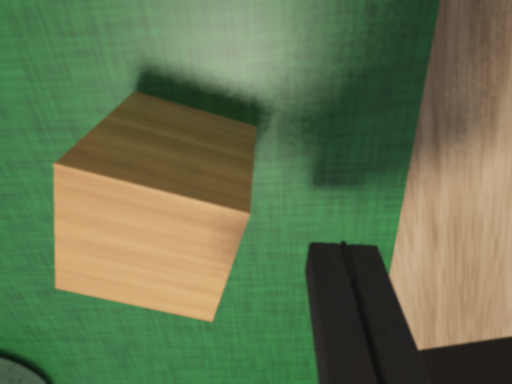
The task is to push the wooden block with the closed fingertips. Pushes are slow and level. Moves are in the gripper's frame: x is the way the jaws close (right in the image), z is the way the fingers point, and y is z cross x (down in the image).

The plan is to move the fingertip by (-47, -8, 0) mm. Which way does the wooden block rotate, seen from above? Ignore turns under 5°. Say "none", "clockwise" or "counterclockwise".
none
